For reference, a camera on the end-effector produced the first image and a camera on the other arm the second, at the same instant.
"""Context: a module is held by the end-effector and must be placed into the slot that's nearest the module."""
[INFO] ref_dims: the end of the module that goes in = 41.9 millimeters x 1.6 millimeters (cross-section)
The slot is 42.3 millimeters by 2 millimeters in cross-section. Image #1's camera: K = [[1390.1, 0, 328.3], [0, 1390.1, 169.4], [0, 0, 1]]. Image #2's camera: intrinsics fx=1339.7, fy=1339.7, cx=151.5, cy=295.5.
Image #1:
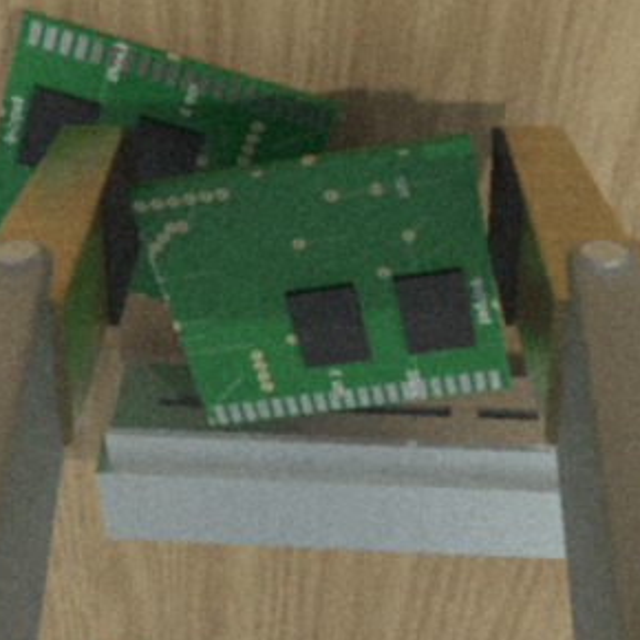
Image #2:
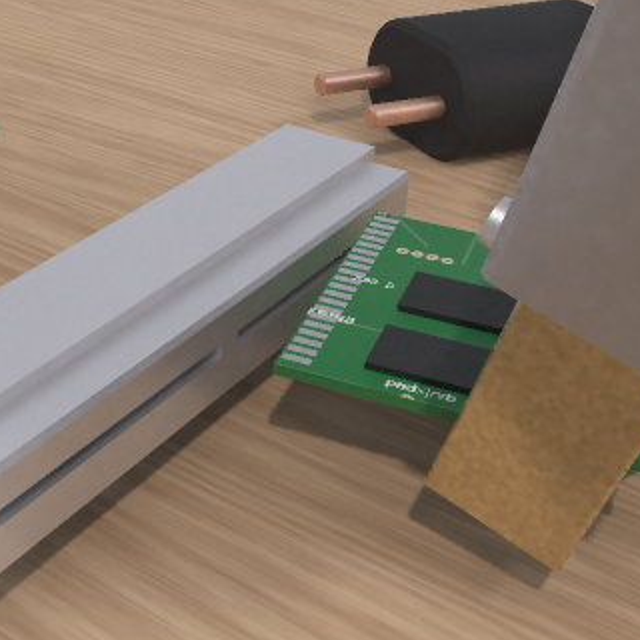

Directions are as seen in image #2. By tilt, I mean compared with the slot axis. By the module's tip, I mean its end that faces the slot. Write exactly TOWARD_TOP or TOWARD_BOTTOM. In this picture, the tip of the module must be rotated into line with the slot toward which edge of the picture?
TOWARD_TOP

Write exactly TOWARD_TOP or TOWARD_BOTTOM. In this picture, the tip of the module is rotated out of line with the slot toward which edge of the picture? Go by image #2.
TOWARD_BOTTOM

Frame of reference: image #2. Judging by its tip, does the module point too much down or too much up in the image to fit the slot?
down

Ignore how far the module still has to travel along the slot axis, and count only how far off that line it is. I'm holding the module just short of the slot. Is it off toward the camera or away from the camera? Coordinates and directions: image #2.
It's off toward the camera.

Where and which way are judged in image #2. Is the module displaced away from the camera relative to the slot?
No

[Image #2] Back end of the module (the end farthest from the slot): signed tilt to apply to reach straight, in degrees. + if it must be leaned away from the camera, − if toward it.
-10°

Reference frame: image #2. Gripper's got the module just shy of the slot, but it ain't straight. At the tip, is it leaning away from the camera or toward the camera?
Toward
